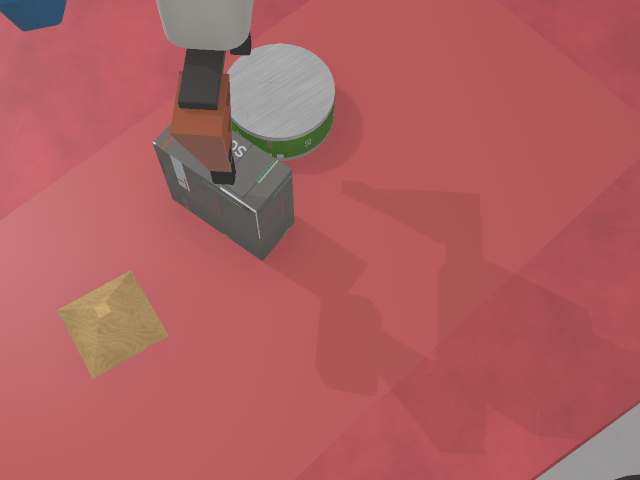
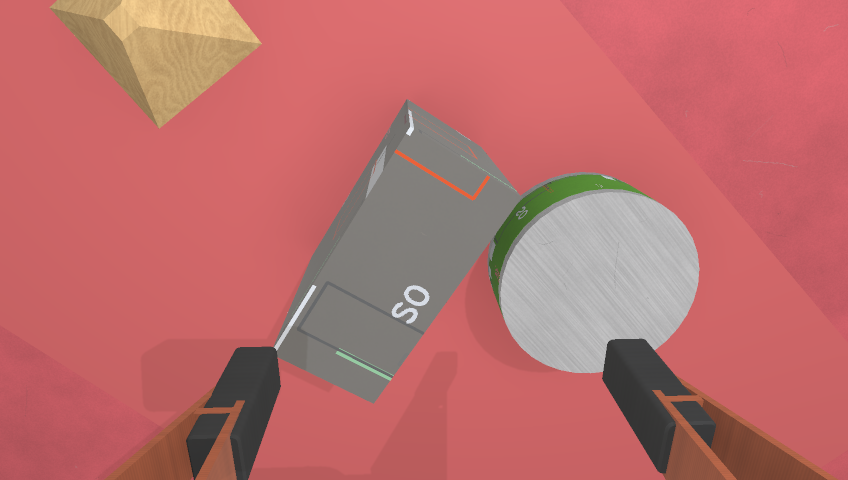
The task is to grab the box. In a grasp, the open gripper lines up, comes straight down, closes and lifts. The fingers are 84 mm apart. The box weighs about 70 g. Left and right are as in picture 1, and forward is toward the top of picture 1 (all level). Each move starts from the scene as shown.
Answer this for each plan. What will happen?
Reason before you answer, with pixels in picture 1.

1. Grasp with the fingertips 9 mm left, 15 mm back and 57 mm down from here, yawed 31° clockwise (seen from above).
Open fingertips: [187, 220] and [263, 132]
Their height above the table: 59 mm
Way in: clear.
The fingers overlap it by 24 mm from their tips.
Width at the pads: 38 mm
Once gripped, the pads press on it head-on.
Weight: about 70 g
Center of mass: [227, 185], 2 mm horizontally from the middle of where it's gripped
The pads can hold that.
Answer: It's held firmly, and lifts cleanly.

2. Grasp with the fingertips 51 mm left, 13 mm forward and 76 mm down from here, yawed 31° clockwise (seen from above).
Open fingertips: [135, 196] and [208, 113]
Their height above the table: 40 mm
Way in: clear.
The fingers overlap it by 43 mm from their tips.
They meet a corner or a slope.
That's too steep for friction to hold.
Answer: It slips out as the fingers close.

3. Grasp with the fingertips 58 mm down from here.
Open fingertips: [233, 211] and [246, 105]
Their height above the table: 58 mm
Way in: a finger hits the box at [239, 196].
Answer: A finger hits the box on the way in.

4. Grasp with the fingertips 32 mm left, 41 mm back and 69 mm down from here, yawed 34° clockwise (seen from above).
Open fingertips: [150, 261] and [232, 174]
Their height above the table: 47 mm
Way in: a finger hits the box at [235, 151].
Answer: A finger hits the box on the way in.
